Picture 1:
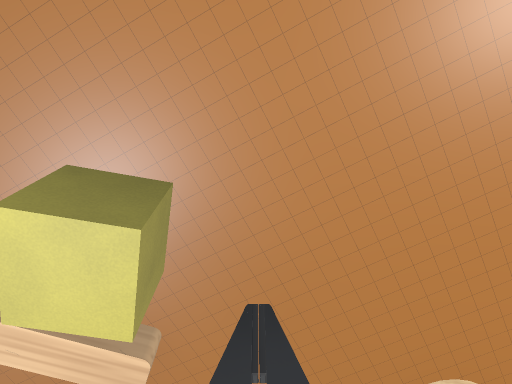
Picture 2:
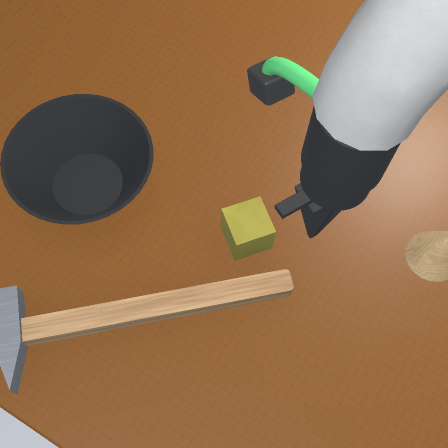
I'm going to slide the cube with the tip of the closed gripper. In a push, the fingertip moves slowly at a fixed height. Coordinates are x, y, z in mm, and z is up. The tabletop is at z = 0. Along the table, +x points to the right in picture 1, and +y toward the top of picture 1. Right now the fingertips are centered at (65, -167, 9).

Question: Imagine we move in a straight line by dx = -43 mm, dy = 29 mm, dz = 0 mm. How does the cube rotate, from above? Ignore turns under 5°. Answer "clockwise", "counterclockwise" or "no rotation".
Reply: no rotation

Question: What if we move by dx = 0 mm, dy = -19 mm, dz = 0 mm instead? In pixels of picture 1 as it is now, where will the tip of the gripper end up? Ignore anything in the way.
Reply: (258, 345)

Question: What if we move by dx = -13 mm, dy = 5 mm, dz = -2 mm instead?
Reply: (225, 293)
